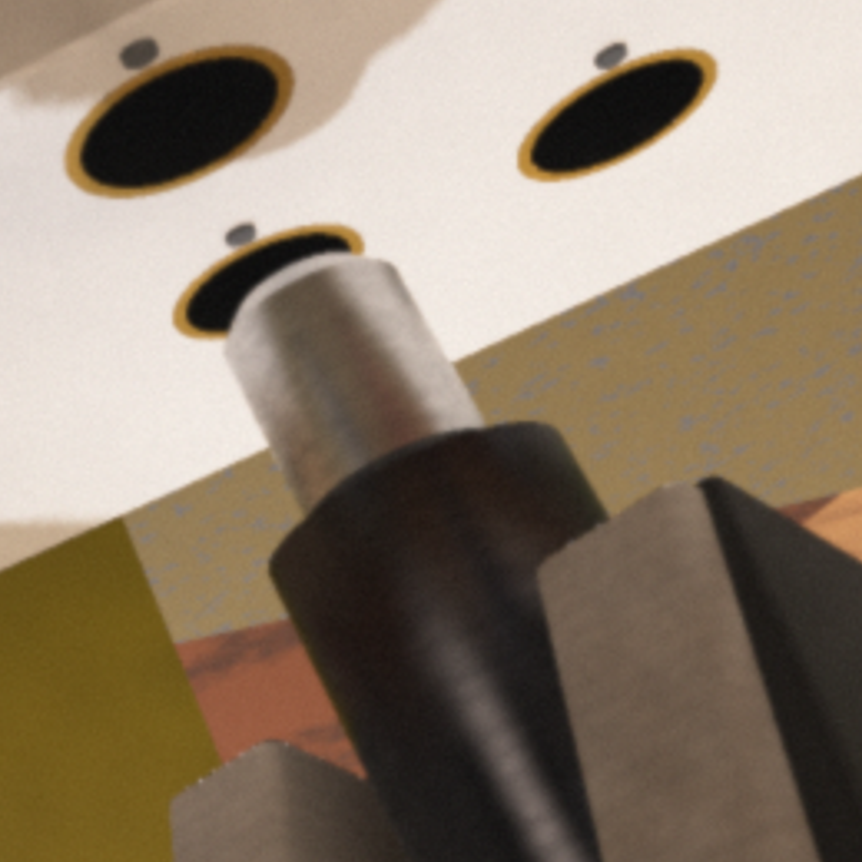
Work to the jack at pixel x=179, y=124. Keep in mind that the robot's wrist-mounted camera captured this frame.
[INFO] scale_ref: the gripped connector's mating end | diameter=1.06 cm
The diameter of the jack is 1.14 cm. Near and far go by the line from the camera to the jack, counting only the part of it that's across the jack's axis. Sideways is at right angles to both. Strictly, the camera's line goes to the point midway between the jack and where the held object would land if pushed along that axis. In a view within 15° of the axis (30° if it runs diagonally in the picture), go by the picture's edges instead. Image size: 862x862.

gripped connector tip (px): (299, 293)
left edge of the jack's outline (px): (83, 171)
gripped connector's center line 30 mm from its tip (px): (566, 792)
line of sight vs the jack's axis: 60.4°
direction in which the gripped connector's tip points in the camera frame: [-0.35, -0.81, 0.47]
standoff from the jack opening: 8.2 mm
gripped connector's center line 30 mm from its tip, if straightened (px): (544, 803)
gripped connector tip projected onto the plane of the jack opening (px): (242, 175)
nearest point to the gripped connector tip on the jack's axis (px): (237, 248)
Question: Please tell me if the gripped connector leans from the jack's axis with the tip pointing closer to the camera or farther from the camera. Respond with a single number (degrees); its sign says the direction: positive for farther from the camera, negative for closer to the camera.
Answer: +0.6
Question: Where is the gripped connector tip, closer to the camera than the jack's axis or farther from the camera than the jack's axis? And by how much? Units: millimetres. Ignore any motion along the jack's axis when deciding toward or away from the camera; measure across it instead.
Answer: farther, 8.5 mm
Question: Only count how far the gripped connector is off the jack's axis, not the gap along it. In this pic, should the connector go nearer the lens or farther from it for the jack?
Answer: Nearer
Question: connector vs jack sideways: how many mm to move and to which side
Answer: 1.9 mm, left
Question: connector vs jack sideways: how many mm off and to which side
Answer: 1.9 mm, right
